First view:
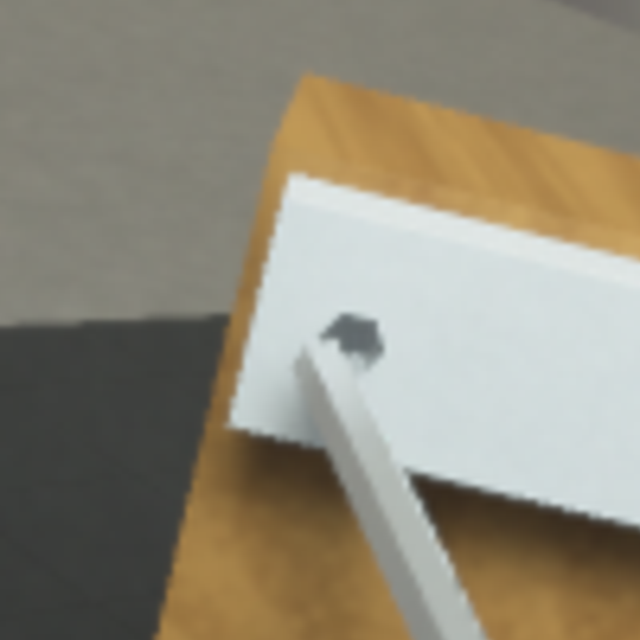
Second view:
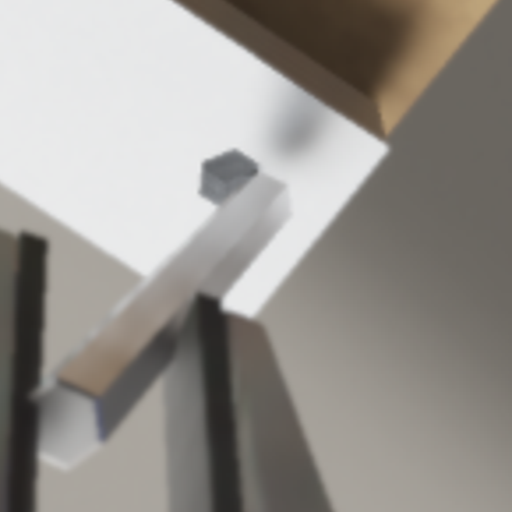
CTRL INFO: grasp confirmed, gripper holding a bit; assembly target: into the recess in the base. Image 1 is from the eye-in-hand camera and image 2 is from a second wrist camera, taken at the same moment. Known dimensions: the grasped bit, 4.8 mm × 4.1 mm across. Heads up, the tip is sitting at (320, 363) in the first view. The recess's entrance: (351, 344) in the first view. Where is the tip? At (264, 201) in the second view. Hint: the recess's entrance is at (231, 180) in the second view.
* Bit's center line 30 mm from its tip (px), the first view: (412, 560)
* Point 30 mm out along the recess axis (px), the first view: (324, 470)
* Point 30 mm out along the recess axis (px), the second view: (247, 373)
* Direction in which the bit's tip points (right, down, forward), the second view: [0.20, -0.01, 0.98]
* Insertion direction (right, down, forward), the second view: [0.01, -0.28, 0.96]
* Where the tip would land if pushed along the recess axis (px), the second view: (262, 183)
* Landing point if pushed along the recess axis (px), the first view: (323, 351)

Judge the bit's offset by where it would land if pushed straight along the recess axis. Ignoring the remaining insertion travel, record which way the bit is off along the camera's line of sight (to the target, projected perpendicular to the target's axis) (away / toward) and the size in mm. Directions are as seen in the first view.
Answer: Away, 1.1 mm

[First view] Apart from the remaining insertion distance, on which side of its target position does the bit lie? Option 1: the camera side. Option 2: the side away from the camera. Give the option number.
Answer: 2

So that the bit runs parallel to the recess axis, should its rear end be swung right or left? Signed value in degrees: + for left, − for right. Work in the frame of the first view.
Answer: +18

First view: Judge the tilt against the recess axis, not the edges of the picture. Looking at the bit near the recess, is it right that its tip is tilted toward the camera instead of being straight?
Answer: Yes

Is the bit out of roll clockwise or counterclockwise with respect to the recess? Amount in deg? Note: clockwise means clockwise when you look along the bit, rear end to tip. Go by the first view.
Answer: Counterclockwise, 15 degrees

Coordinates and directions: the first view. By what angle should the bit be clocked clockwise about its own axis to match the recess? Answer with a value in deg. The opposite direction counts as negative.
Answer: +15
